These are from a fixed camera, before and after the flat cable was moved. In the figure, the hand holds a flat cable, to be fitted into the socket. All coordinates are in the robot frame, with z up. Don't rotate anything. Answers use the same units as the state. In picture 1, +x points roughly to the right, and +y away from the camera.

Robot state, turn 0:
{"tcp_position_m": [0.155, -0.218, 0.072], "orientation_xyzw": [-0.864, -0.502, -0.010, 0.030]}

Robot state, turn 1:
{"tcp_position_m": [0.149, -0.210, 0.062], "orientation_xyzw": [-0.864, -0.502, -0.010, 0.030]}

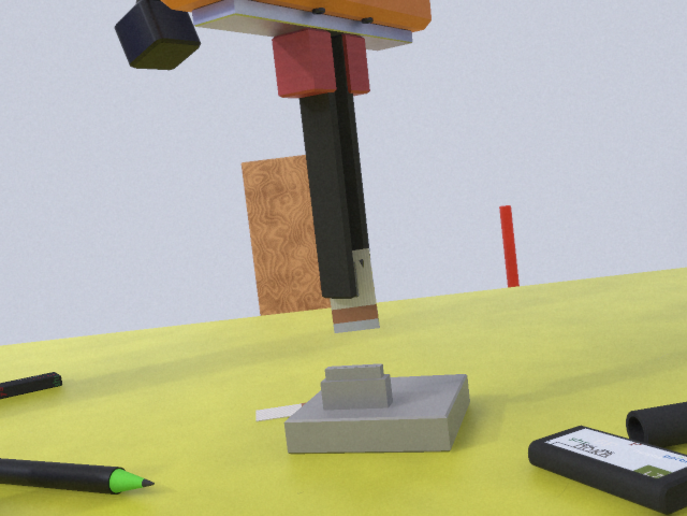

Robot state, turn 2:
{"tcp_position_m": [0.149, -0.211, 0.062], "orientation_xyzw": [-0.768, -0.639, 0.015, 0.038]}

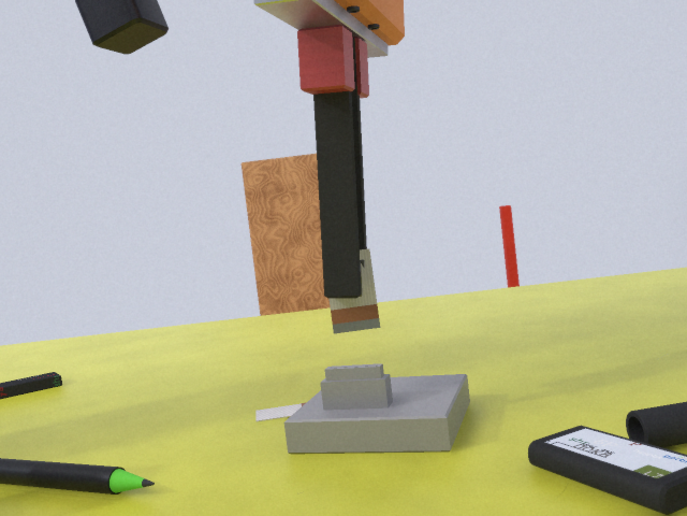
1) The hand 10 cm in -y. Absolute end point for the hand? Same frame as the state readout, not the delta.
[0.149, -0.311, 0.062]
